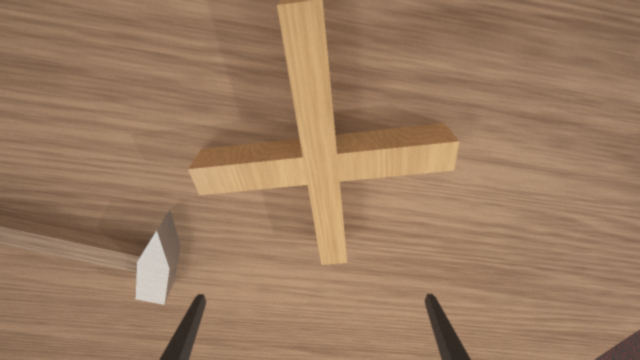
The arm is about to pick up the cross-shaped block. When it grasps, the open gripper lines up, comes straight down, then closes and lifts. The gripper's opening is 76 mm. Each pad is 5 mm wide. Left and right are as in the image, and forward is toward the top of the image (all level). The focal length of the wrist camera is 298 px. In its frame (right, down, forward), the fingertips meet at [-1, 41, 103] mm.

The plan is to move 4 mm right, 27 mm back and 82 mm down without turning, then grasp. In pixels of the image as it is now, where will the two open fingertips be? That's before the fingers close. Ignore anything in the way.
[261, 203] and [383, 203]

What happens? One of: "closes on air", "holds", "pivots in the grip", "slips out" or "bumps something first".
holds

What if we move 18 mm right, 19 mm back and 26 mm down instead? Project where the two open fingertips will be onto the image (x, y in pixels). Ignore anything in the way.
[271, 268] and [439, 268]

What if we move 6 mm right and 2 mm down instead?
[225, 291] and [441, 291]

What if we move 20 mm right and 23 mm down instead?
[272, 245] and [457, 245]

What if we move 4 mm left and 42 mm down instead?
[224, 214] and [389, 214]

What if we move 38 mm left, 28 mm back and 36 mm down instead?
[164, 266] and [317, 266]

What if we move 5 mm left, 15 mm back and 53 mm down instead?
[232, 222] and [379, 223]

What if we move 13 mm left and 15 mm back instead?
[179, 321] and [383, 320]

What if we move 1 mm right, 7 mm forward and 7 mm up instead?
[195, 303] and [438, 303]
